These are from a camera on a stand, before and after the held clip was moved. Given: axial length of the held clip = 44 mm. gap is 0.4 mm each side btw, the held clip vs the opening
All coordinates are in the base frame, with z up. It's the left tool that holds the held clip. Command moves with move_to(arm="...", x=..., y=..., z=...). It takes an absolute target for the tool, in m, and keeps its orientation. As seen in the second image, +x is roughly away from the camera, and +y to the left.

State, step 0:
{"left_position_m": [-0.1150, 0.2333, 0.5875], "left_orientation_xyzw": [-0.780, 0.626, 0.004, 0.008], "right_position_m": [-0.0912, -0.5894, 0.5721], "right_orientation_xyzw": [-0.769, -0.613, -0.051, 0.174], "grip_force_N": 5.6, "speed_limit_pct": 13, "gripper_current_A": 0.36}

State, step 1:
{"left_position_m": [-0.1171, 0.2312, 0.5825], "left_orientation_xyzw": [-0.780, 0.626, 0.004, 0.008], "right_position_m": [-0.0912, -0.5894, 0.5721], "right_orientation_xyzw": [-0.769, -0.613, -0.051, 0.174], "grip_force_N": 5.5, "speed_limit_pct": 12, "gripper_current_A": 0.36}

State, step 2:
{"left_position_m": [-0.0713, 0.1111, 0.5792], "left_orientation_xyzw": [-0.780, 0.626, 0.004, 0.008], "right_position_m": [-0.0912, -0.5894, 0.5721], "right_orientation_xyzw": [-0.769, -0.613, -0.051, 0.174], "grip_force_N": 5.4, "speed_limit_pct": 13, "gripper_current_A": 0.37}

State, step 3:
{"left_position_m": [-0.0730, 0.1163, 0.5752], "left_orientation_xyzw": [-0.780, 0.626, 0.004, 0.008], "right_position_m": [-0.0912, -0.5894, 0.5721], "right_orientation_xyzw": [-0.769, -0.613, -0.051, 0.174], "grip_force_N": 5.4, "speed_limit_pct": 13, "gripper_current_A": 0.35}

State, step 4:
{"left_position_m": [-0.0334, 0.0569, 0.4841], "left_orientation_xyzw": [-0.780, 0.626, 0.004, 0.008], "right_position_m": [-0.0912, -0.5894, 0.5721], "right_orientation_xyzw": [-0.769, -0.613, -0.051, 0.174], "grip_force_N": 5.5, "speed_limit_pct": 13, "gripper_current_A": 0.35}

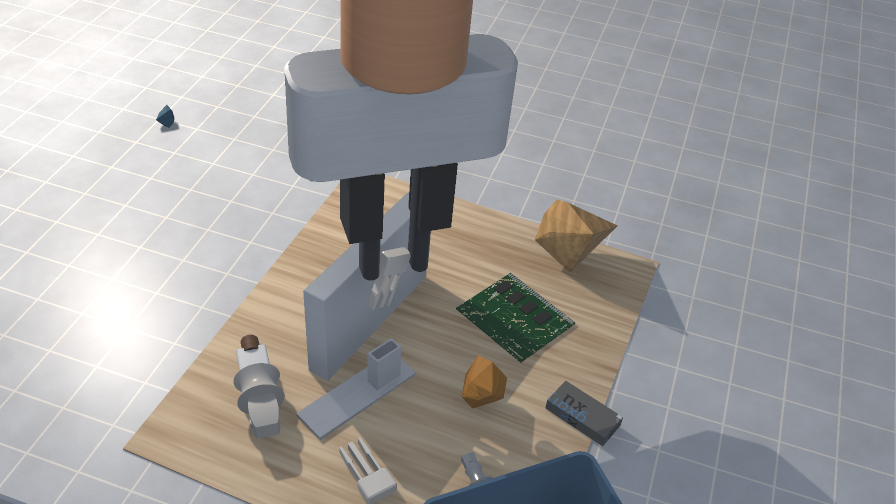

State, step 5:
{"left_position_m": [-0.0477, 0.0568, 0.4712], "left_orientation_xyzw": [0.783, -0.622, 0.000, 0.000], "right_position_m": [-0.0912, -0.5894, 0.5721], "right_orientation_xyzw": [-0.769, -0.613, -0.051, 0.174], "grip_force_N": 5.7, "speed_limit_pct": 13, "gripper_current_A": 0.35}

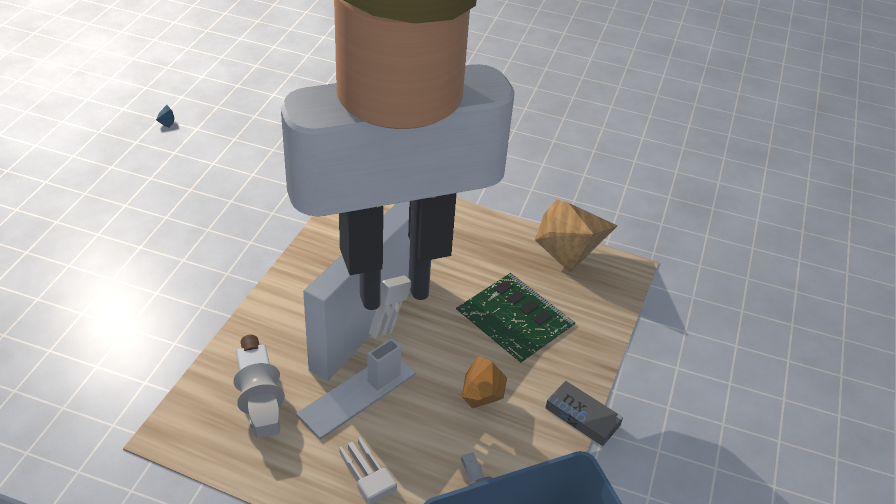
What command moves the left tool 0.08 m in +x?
move_to(arm="left", x=0.0323, y=0.0568, z=0.4712)
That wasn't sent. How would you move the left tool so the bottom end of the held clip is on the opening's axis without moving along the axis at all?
move_to(arm="left", x=-0.0542, y=0.0539, z=0.4712)
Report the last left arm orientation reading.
[0.783, -0.622, 0.000, 0.000]
